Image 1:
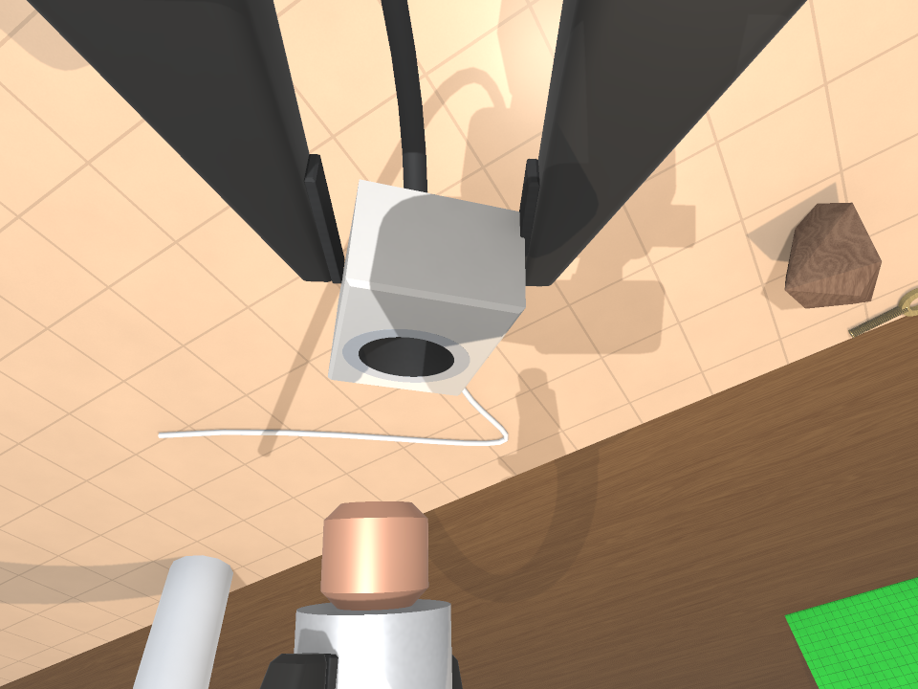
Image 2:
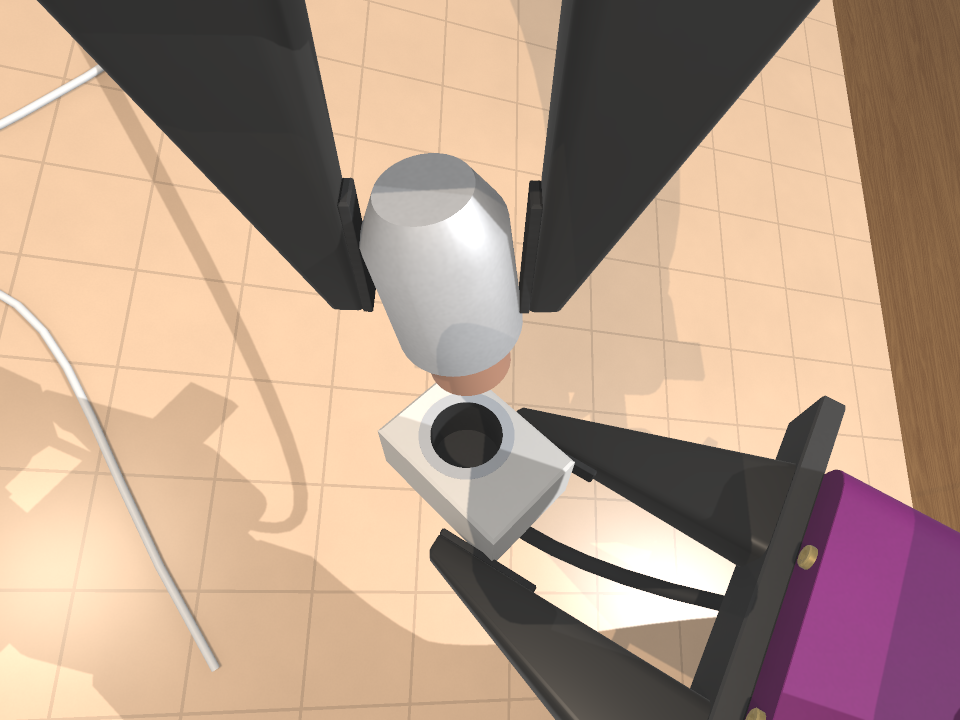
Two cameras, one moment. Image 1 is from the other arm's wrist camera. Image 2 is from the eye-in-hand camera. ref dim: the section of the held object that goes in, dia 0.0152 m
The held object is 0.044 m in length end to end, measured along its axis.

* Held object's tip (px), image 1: (376, 503)
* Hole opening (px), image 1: (406, 358)
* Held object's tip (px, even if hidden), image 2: (471, 367)
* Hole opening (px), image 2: (466, 434)
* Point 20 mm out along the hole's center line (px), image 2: (465, 388)
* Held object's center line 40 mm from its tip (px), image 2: (428, 209)
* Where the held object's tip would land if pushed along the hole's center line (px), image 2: (471, 423)
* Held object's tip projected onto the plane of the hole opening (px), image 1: (390, 358)

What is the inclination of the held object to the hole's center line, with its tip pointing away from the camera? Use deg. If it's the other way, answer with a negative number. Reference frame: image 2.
-1

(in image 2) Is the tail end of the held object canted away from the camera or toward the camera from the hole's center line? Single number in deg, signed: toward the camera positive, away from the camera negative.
-1

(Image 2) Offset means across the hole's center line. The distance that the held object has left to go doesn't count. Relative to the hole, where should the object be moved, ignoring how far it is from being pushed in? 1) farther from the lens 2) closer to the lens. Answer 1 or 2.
2

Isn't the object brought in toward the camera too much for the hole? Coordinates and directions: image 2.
No

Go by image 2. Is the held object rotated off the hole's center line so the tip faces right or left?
Right

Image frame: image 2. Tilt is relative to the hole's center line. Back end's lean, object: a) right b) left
b

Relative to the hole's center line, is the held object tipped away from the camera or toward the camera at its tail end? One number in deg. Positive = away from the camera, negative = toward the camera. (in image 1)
7
